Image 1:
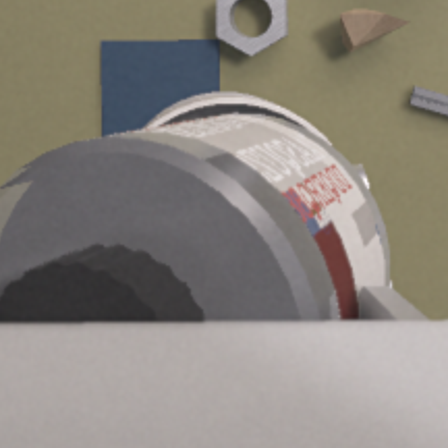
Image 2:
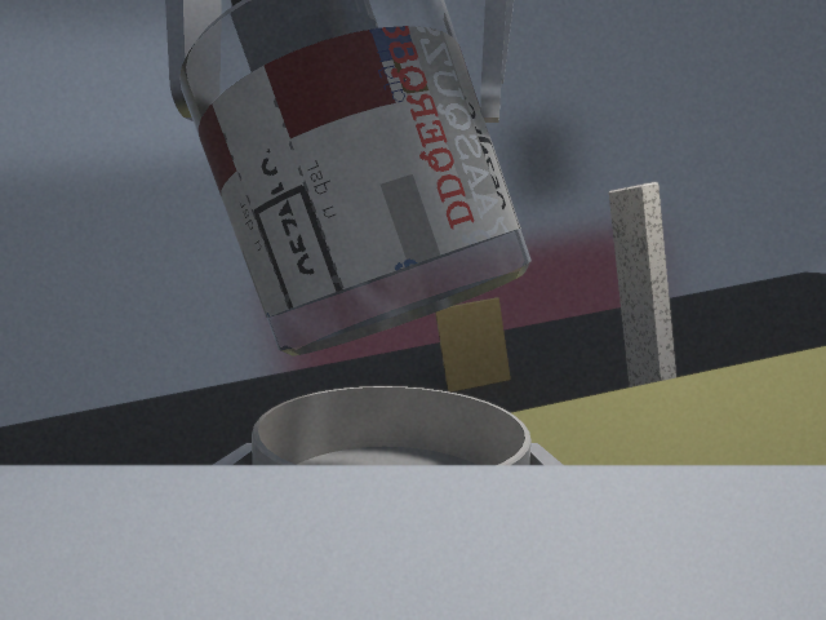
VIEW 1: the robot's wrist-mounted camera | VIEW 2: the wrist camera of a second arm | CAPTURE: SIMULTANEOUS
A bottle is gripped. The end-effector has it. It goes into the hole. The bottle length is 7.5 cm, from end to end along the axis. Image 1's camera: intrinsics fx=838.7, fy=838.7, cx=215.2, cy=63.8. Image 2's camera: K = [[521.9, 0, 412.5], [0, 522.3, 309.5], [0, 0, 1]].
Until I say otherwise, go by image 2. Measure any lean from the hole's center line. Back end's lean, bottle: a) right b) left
b
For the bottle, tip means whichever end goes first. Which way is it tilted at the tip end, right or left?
right
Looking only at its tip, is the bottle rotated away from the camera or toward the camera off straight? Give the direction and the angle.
Toward the camera, 4°
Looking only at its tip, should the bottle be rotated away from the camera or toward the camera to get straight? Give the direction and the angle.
Away from the camera, 4°
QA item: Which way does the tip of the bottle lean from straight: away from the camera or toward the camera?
The tip leans 4° toward the camera.
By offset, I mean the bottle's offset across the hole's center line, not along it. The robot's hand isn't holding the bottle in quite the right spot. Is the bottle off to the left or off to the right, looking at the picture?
It's off to the right.
